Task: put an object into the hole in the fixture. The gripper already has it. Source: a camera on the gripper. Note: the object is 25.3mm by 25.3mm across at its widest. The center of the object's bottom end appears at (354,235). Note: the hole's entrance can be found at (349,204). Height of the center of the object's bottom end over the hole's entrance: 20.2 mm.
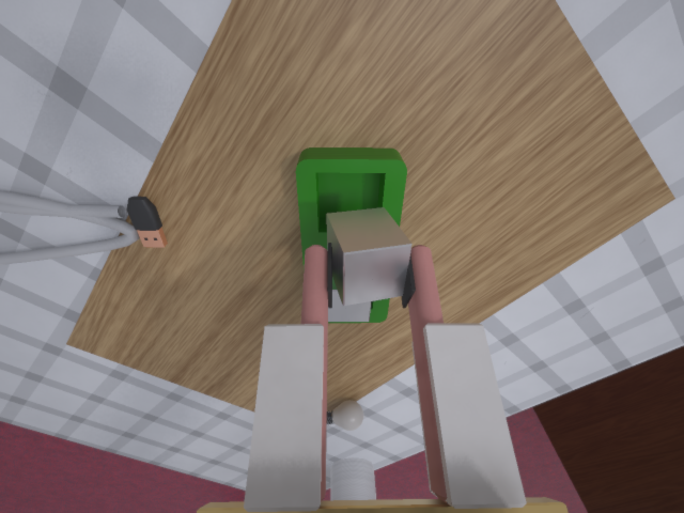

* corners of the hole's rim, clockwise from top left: (315,172), (385,173), (379,232), (318,232)
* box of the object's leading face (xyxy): [327, 208, 382, 260]
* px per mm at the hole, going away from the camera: 1.8
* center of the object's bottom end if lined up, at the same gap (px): (351,225)
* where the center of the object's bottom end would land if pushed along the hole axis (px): (352,213)
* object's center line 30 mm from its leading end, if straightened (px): (358,278)
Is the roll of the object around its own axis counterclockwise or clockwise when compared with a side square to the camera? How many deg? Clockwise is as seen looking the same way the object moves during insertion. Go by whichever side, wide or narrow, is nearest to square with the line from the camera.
clockwise, 25.0°
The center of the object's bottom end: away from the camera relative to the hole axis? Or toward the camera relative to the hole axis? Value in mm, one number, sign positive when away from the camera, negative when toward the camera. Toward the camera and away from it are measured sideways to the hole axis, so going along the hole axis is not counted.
+5.2
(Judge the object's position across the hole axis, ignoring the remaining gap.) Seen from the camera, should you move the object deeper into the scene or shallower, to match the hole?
Shallower
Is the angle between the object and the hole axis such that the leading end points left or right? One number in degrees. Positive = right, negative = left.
-12.9
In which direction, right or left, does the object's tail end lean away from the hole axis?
right
